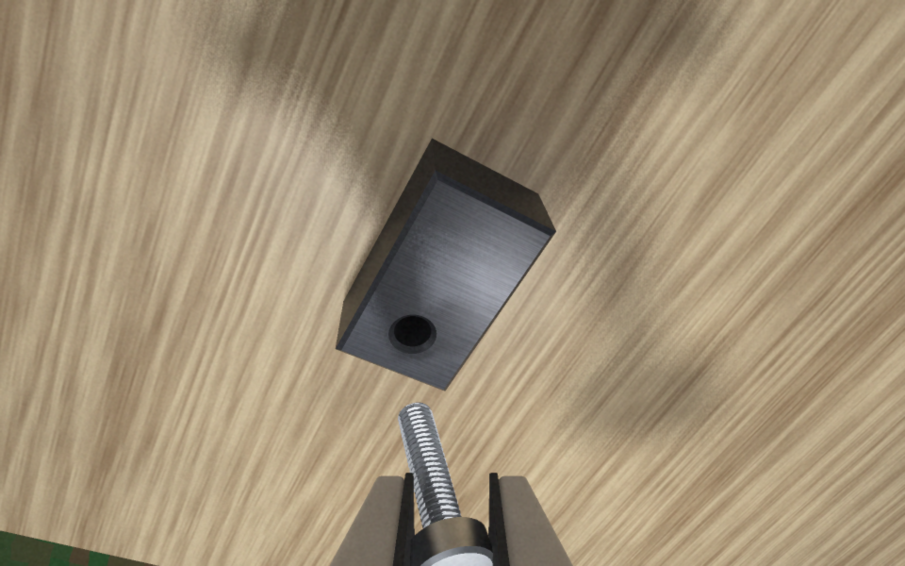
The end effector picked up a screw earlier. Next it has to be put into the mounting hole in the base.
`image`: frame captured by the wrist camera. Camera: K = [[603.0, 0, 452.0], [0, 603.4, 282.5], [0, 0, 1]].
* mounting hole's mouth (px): (412, 334)
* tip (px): (414, 413)
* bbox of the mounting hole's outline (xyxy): [393, 319, 431, 349]
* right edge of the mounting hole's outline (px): (431, 334)
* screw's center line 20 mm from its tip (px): (433, 487)
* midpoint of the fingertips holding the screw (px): (451, 507)
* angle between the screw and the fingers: 26 degrees
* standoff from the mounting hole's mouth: 18 mm
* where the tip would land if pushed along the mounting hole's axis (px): (413, 362)
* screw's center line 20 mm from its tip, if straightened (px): (415, 484)
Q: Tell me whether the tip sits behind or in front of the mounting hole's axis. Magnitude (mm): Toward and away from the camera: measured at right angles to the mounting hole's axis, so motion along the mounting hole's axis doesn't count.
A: 9 mm behind
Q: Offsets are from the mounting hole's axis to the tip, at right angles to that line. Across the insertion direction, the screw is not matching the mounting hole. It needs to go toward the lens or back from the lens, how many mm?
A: Toward the lens, 9 mm.
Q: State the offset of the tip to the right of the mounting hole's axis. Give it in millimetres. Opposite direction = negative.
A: 0
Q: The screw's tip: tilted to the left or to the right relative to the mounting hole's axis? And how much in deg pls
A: 10 degrees left
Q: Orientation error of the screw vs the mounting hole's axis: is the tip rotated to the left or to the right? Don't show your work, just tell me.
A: left
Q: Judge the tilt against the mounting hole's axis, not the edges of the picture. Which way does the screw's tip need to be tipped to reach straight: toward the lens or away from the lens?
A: Away from the lens, by 5°.
